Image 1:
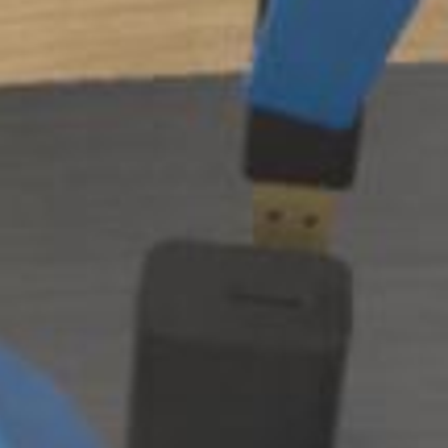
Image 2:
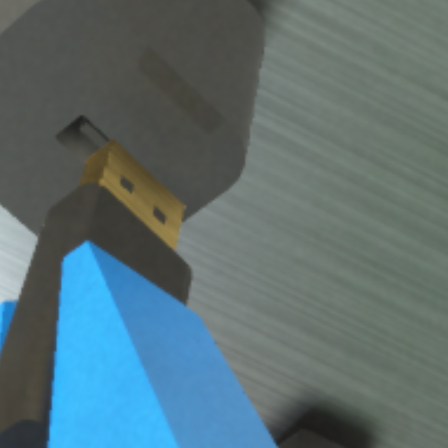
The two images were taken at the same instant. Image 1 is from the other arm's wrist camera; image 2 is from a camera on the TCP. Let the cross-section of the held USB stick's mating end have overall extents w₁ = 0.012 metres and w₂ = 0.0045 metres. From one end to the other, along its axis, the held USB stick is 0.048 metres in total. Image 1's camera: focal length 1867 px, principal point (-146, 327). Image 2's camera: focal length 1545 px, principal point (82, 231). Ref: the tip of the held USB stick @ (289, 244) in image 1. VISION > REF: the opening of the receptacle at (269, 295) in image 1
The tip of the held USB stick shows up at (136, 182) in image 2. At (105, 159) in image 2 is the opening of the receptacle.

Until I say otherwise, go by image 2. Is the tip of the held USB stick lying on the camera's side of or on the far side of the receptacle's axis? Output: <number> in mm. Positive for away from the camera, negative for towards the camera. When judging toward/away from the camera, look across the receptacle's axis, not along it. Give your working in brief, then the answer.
Image 2: leading end at (136, 182), receptacle at (105, 159)
Image 1: leading end at (289, 244), receptacle at (269, 295)
Let g be the gap along the axis, d the offset away from image 2's camera, and s the offset to the right in image 2
s ≈ 4.2 mm
In image 2 it looks 1.5 mm out along the axis: 0.57 g + 0.82 d - 0.02 s = 1.5
In image 1 it looks 8.1 mm out along the axis: 0.86 g - 0.44 d + 0.27 s = 8.1
Solving: g = 6.7 mm, d = -2.7 mm
So: -2.7
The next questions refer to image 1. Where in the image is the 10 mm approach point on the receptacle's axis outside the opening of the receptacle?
(275, 238)
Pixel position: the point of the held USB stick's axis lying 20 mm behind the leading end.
(303, 126)
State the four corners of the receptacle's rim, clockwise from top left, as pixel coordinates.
(229, 282), (311, 291), (310, 307), (226, 299)
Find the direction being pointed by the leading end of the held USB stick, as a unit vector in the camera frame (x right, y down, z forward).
[0.02, 0.85, 0.53]
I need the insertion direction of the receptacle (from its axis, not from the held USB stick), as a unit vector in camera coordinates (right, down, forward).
[0.02, 0.84, 0.54]
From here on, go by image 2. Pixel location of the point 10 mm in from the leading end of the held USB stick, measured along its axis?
(123, 232)
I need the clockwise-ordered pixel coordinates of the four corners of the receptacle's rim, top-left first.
(53, 137), (82, 114), (156, 181), (127, 203)
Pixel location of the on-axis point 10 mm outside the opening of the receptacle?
(90, 207)
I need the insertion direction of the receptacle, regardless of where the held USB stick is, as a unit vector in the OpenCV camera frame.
[0.18, -0.59, 0.79]
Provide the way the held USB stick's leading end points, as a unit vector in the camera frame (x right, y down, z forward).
[0.17, -0.58, 0.80]
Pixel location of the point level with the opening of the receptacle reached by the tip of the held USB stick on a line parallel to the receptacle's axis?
(144, 150)
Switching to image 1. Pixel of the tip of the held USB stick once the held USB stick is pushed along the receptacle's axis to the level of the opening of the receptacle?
(284, 281)
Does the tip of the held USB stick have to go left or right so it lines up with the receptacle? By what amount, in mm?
left, 2.1 mm
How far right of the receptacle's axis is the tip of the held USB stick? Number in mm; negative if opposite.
2.1
